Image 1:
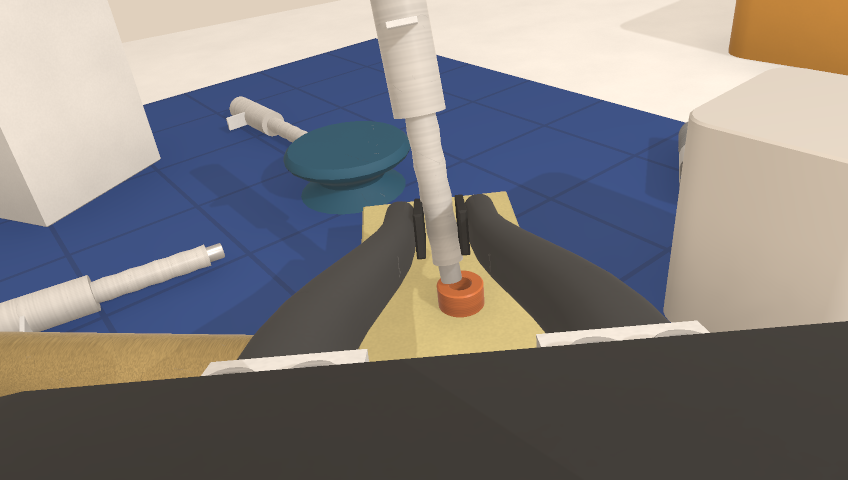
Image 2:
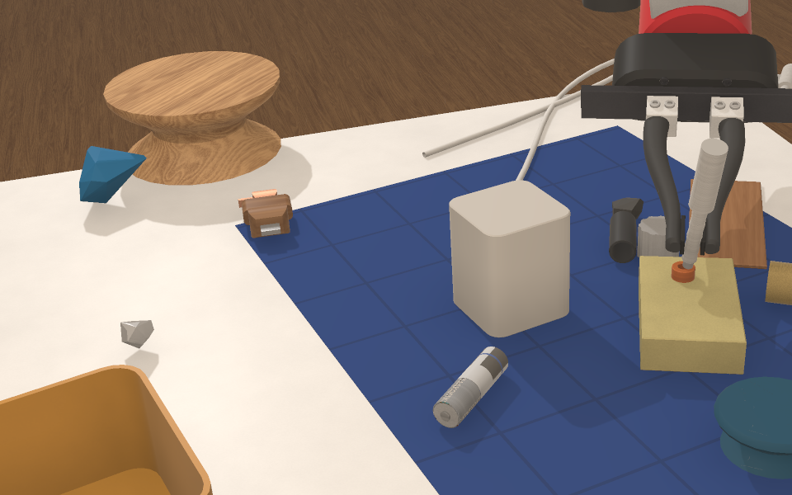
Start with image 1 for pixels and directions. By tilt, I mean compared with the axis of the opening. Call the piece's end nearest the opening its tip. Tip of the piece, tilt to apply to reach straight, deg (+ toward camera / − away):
-15°
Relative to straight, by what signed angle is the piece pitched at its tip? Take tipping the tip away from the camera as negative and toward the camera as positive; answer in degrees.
+15°
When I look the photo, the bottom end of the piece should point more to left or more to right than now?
left
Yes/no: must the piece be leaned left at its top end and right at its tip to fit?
no
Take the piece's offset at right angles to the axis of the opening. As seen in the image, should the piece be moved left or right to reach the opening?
Right
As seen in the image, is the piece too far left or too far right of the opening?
Too far left
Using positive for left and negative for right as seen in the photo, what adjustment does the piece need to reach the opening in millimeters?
-2.0 mm
